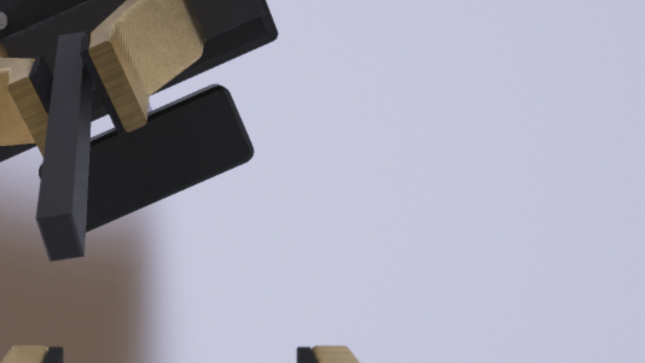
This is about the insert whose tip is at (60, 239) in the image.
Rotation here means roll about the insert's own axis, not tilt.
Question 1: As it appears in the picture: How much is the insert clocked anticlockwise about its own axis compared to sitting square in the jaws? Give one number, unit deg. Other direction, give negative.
-13
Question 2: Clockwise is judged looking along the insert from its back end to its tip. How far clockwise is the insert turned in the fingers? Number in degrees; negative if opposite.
-13
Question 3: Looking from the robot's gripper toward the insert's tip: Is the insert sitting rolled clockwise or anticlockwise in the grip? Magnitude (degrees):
13 degrees anticlockwise
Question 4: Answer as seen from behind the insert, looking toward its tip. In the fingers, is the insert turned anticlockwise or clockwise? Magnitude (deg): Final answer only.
13 degrees anticlockwise
